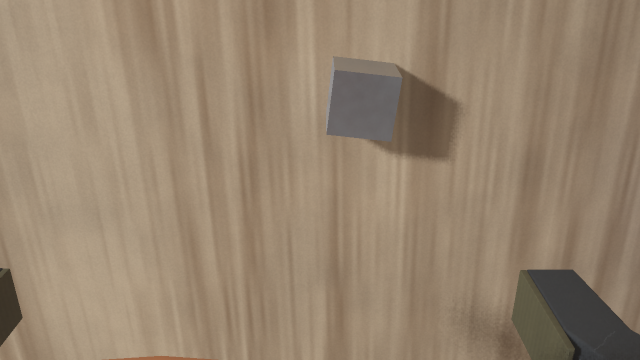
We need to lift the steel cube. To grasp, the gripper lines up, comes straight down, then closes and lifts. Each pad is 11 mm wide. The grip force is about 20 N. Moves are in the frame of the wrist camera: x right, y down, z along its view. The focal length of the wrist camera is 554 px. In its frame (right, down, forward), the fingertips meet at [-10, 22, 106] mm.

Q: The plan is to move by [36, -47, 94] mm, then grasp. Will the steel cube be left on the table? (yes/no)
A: no

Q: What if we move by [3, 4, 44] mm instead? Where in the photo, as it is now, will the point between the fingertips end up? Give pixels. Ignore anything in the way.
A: [295, 273]

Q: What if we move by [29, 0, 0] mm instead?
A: [418, 293]

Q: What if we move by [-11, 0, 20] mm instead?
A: [227, 276]
